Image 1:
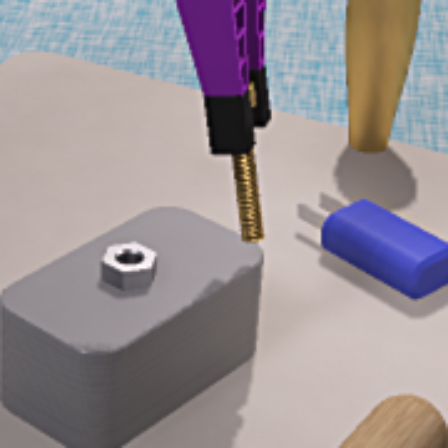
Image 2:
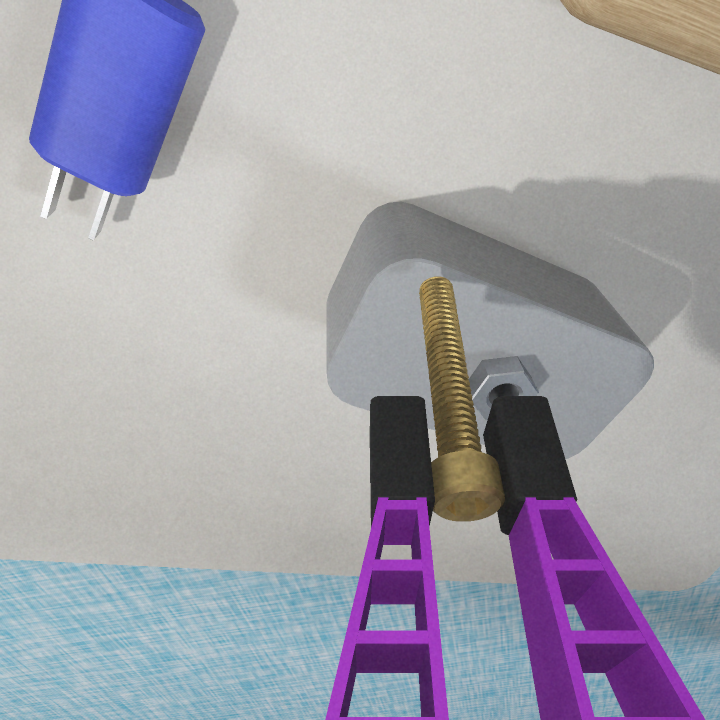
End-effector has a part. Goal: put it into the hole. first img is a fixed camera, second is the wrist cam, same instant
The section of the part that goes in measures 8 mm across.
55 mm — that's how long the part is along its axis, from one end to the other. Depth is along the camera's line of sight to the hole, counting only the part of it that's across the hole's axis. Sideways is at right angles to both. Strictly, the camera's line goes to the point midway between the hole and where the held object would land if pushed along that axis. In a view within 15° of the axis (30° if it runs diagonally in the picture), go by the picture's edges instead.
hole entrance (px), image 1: [129, 256]
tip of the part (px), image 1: [253, 238]
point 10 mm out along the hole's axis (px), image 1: [130, 230]
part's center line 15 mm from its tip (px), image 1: [248, 197]
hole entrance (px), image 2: [504, 397]
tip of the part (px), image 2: [435, 288]
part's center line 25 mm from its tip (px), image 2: [447, 369]
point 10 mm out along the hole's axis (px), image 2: [514, 422]
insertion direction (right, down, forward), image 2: [-0.05, -0.59, 0.80]
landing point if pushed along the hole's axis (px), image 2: [434, 284]
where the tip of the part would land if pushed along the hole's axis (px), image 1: [252, 243]
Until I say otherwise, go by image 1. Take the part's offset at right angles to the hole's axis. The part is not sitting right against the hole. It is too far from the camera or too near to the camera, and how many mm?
Too far from the camera, by 13.2 mm.
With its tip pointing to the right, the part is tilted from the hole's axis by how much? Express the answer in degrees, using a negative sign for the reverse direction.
10
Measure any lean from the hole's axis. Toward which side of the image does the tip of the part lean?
Right
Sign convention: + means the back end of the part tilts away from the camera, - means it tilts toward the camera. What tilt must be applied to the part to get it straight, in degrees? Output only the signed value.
-6
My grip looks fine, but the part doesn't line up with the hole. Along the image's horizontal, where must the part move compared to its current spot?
To the left of it.
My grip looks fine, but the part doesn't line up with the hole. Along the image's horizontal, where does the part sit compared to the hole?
To the right of it.
